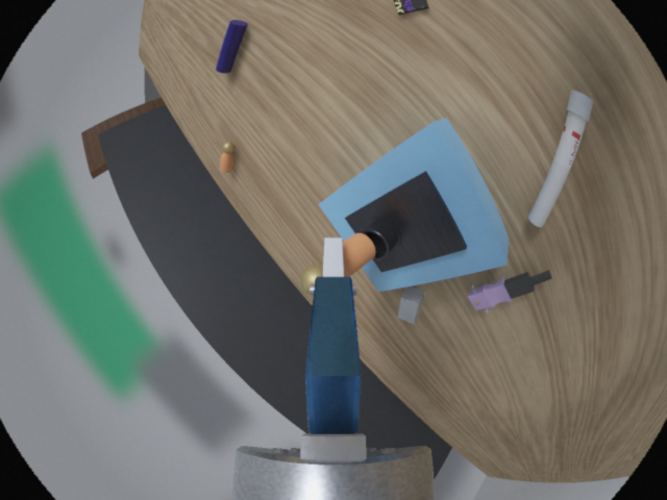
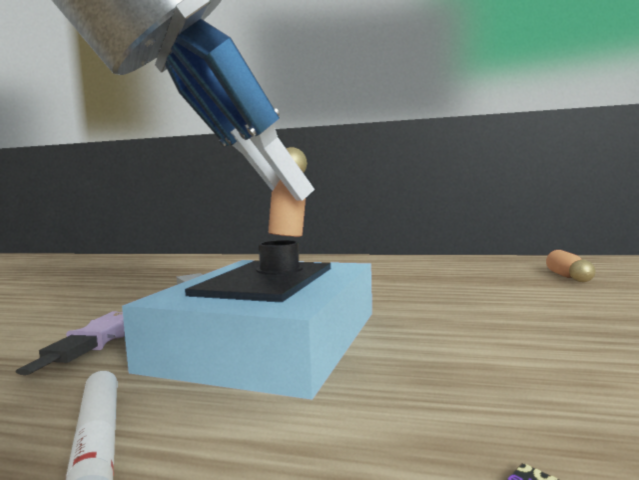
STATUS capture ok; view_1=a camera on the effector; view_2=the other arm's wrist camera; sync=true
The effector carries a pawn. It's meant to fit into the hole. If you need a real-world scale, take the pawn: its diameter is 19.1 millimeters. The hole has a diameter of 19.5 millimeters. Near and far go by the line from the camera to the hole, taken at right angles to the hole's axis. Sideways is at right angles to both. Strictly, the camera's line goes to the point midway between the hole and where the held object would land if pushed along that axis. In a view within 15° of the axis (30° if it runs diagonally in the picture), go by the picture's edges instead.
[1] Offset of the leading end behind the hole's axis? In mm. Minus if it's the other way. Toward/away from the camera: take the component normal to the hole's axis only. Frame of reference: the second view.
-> 1
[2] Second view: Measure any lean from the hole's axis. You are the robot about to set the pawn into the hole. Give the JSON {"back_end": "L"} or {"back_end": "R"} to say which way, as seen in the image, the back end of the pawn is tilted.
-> {"back_end": "R"}
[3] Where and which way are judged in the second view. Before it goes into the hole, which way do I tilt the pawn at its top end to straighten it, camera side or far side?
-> Camera side
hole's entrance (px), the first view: (373, 245)
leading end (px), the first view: (363, 246)
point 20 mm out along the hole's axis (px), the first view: (356, 263)
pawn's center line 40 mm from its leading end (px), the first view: (316, 280)
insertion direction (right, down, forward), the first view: [0.60, -0.54, 0.59]
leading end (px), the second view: (285, 234)
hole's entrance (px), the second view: (278, 242)
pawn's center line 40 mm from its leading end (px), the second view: (291, 163)
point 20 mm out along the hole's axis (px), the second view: (276, 207)
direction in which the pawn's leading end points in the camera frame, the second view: [-0.09, 0.99, 0.07]
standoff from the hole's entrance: 4 mm
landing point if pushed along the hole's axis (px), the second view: (285, 242)
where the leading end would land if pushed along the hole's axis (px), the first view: (367, 242)
